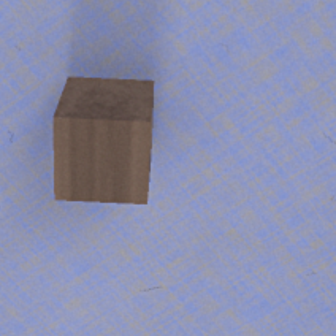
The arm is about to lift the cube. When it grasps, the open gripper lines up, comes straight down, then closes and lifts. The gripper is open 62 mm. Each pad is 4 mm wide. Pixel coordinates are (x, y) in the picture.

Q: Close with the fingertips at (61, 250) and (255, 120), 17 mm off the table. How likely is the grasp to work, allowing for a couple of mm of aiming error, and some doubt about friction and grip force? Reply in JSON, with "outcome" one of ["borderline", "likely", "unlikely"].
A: {"outcome": "unlikely"}
